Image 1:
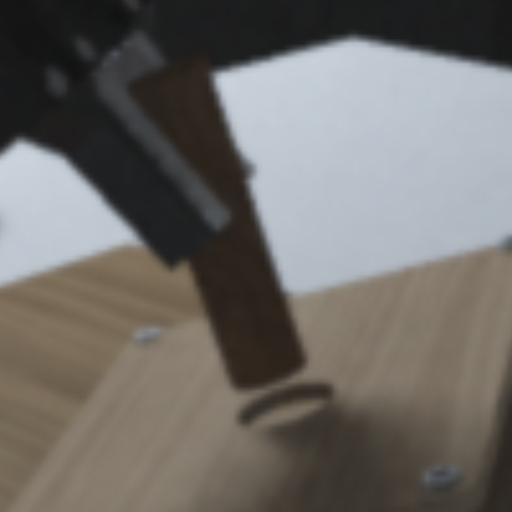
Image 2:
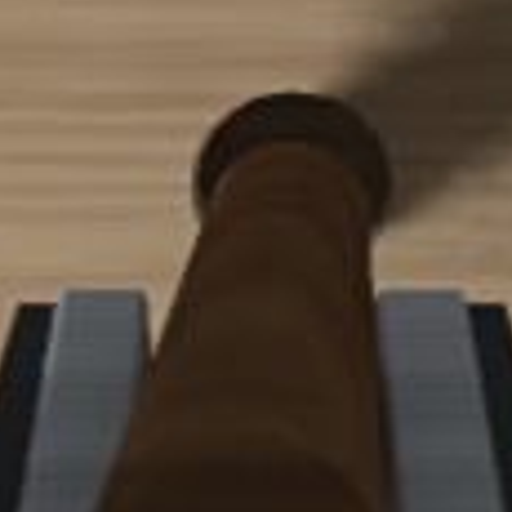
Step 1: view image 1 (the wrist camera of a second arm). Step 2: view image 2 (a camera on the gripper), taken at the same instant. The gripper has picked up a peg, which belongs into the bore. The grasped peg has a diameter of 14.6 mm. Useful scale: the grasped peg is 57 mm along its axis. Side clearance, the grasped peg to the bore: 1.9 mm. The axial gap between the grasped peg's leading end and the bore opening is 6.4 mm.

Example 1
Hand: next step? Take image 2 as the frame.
It's lined up and straight, so push it straight in.
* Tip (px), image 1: (268, 373)
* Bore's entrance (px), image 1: (285, 403)
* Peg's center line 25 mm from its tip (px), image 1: (226, 246)
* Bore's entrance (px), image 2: (292, 188)
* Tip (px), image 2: (289, 219)
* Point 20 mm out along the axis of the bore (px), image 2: (279, 254)
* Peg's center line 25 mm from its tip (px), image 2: (273, 320)
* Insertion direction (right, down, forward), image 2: [0.07, -0.32, 0.95]
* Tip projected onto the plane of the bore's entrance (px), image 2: (292, 200)
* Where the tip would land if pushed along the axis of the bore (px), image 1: (279, 404)

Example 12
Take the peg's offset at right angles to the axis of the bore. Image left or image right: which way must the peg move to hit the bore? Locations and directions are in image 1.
Image right

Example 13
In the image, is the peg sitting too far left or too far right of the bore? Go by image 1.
Left
